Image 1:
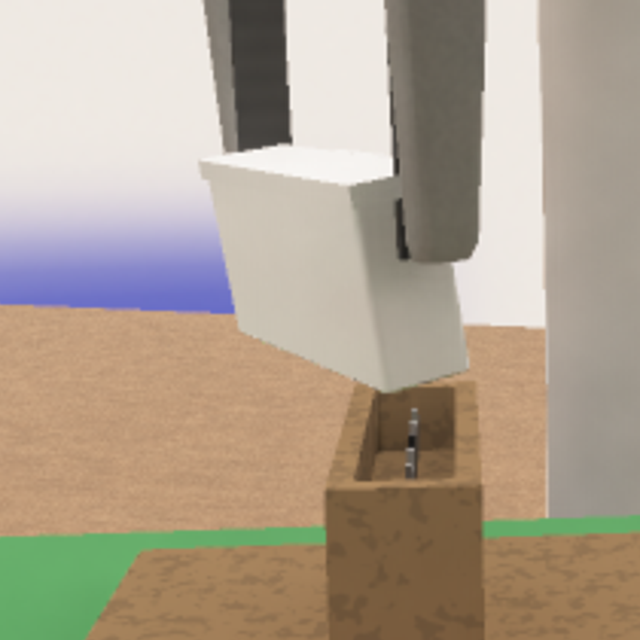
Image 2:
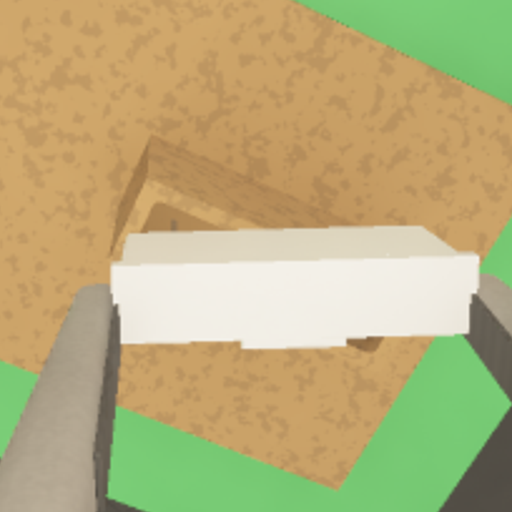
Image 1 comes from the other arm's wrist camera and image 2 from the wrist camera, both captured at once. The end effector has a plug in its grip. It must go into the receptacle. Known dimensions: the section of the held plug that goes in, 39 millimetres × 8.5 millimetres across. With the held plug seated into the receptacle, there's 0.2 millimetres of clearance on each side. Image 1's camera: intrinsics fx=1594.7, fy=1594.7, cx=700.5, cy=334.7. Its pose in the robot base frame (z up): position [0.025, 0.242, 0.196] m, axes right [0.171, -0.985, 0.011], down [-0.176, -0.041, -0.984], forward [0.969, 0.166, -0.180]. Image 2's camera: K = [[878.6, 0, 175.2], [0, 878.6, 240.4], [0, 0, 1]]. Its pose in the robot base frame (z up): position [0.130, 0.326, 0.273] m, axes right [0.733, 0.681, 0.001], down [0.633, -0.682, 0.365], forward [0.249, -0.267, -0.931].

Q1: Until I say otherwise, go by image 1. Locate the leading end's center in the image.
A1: (345, 350)
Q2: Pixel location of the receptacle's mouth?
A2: (410, 428)
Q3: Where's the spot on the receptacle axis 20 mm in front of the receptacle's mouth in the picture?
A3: (406, 231)
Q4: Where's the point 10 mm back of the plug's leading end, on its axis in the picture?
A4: (326, 250)
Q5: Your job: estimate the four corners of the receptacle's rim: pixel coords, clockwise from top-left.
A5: (375, 387), (455, 386), (455, 478), (353, 481)
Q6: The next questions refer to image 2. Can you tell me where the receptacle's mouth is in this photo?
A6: (268, 280)
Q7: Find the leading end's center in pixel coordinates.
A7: (274, 260)
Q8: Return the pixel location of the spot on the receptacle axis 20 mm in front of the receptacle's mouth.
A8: (284, 346)
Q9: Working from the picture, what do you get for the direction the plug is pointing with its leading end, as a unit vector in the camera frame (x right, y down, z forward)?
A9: [-0.01, -0.22, 0.98]
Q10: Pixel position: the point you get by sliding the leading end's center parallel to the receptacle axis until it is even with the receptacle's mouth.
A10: (268, 236)
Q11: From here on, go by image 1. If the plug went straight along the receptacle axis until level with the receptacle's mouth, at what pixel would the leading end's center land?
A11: (348, 436)
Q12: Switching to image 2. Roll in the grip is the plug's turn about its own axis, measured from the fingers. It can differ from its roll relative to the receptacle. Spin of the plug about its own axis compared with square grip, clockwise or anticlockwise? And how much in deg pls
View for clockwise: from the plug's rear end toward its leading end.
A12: 0.0°
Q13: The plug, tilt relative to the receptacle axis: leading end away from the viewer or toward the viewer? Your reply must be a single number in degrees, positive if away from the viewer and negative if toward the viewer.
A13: 8.4
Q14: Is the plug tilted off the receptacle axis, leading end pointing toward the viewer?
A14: No
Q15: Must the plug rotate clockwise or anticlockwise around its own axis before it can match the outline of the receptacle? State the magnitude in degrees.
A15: 25.9° clockwise
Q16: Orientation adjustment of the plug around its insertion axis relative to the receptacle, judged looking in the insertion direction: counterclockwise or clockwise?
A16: clockwise
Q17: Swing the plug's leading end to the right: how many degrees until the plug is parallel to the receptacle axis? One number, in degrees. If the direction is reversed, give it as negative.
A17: 2.9
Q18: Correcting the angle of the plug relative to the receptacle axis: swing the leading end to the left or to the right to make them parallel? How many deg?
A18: 2.9° right
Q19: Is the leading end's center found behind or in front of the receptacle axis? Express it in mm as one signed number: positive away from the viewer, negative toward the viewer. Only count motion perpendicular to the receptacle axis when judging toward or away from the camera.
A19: -7
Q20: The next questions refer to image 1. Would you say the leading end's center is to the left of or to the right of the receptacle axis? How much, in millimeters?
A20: 6 mm left
